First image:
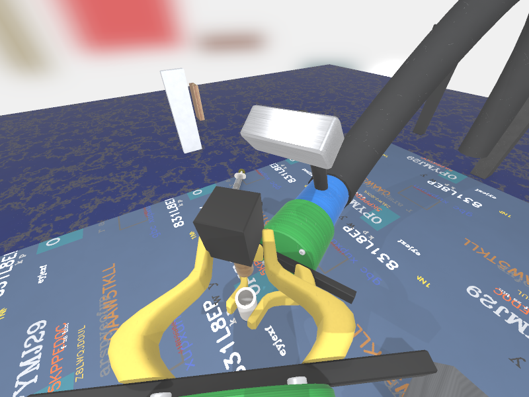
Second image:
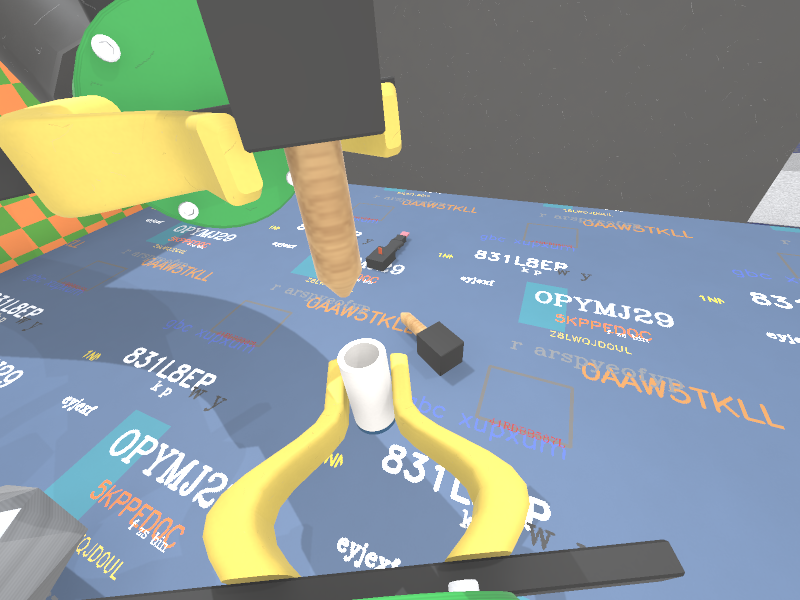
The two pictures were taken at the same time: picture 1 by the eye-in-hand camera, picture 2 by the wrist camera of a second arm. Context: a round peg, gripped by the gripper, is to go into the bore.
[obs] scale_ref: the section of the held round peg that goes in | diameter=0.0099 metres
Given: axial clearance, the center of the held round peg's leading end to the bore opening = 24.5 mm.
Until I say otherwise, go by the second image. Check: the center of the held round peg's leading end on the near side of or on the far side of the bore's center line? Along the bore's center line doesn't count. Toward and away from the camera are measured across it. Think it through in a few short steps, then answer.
The second image: leading end at (344, 294), bore at (361, 354)
The first image: leading end at (246, 273), bore at (245, 297)
Let g be the gap along the axis, d the offset away from the second image's camera, and s the offset to the right in the second image
s ≈ -0.6 mm
In the second image it looks 14.2 mm out along the axis: 0.73 g + 0.68 d = 14.2
In the first image it looks 12.3 mm out along the axis: 0.36 g - 0.73 d + 0.58 s = 12.3
Solving: g = 24.4 mm, d = -5.3 mm
Answer: near side
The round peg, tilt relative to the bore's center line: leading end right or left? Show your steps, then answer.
Leading end at (344, 294)
30 mm back along its center line: (314, 153)
If it were straight, that would be at (310, 154)
The difference has a component of 4.6 px right
At about 5.74 px/mm, that's 4.6 / 5.74 = 0.8 mm
Its back end leans asin(0.8 / 30) = 2° that way, so its leading end points left
Answer: left
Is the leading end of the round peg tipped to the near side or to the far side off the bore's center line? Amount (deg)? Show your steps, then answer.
If it were straight, the round peg would be seen about 57° from end-on
It's seen about 58° from end-on
Its back end leans 58 - 57 = 1° to the far side, so its leading end points to the near side
Answer: 1° to the near side
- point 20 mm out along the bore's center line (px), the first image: (242, 284)
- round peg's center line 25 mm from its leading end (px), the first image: (240, 251)
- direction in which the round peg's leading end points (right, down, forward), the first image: [0.06, 0.70, 0.71]
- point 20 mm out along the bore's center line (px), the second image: (347, 297)
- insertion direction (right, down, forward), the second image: [0.10, 0.81, 0.58]
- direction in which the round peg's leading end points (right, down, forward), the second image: [0.08, 0.82, 0.56]
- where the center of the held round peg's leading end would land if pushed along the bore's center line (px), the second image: (362, 368)
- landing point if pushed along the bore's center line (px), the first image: (249, 290)
